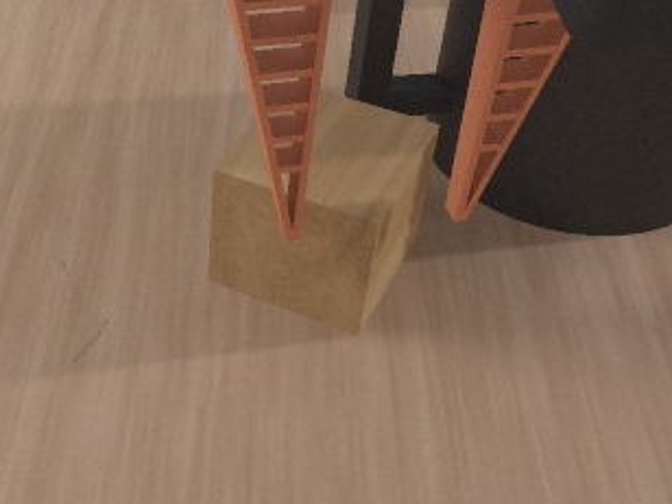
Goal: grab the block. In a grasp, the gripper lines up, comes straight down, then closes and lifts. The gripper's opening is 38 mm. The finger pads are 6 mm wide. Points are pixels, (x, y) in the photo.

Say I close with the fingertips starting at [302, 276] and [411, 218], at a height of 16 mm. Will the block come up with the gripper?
No.
